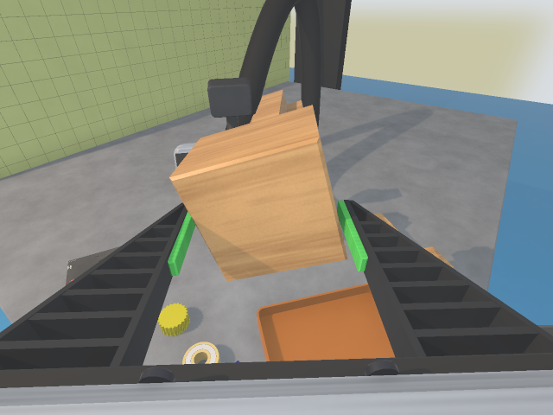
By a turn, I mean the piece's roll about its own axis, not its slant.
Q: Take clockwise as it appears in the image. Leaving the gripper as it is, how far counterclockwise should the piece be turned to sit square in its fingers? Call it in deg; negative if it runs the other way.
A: -17
